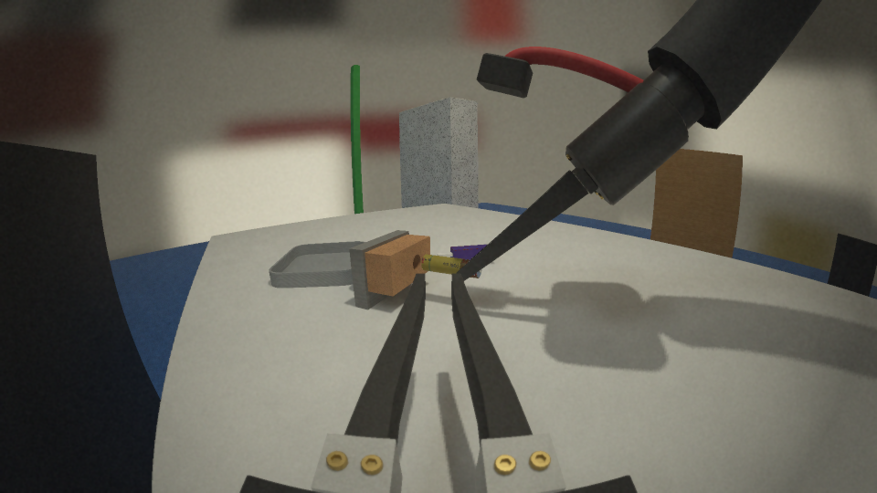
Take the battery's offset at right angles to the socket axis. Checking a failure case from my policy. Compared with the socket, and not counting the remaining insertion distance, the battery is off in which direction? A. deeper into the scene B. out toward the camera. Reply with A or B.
B

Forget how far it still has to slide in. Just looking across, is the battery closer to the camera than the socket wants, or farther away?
closer

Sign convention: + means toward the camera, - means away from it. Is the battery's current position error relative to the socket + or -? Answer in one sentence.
The error is +.
